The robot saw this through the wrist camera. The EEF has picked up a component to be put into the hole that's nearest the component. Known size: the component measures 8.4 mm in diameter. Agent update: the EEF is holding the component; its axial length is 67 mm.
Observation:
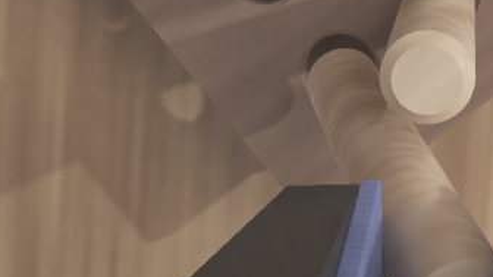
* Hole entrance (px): (340, 69)
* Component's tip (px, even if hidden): (342, 81)
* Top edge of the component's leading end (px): (342, 55)
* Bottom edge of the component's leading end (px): (342, 106)
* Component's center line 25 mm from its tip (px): (375, 144)
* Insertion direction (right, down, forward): [0.00, -0.14, 0.99]
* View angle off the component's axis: 17°
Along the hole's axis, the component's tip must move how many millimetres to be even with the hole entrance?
Hard to tell when looking along the axis: roughly 0 to 15 mm. A look from the side would help.
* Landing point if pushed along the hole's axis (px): (349, 65)
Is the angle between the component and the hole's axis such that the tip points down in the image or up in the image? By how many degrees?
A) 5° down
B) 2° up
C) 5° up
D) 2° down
B
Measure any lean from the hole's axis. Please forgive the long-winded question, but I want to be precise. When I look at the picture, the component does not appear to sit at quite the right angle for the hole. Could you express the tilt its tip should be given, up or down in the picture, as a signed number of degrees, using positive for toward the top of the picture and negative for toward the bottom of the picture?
-2°
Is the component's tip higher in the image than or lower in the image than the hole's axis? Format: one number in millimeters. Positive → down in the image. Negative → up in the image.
-1
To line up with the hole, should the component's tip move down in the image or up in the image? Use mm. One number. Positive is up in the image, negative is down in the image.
-1
